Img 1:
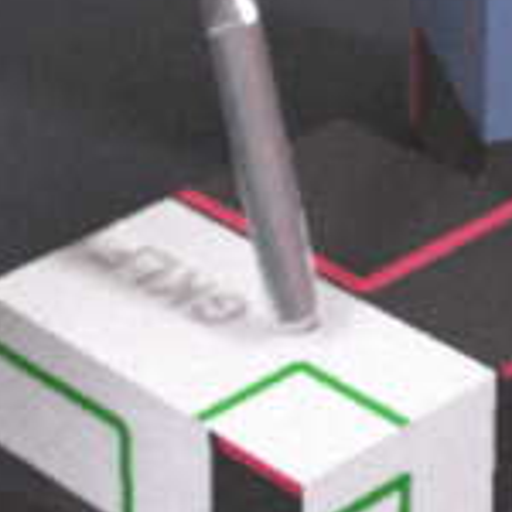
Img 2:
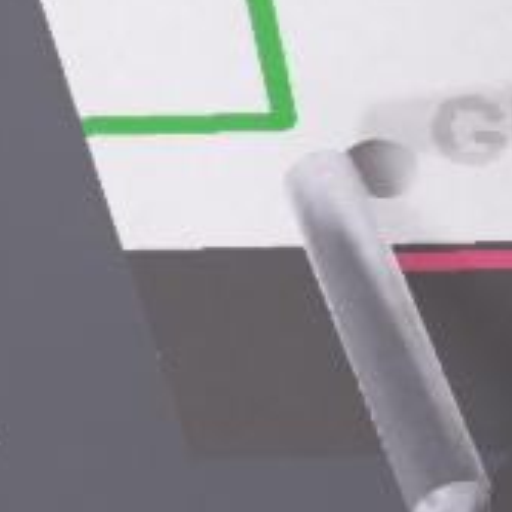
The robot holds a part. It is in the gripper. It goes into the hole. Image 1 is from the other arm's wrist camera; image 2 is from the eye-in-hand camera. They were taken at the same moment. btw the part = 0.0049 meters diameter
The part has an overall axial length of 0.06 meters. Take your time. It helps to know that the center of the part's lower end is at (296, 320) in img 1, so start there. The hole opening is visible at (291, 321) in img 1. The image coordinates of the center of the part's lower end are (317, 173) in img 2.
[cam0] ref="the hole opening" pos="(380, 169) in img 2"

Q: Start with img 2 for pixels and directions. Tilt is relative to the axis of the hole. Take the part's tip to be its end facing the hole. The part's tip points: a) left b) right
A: a

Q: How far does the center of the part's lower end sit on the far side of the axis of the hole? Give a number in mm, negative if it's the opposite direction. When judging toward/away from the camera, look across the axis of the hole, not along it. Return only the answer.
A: -2

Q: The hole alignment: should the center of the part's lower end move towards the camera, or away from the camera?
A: Away

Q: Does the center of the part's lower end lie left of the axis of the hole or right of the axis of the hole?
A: Left
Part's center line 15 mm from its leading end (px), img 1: (261, 156)
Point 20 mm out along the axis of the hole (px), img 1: (289, 124)
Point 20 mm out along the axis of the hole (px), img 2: (365, 414)
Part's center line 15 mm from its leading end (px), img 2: (391, 354)
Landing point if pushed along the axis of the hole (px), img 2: (320, 139)
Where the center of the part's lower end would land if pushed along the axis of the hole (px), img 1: (296, 348)
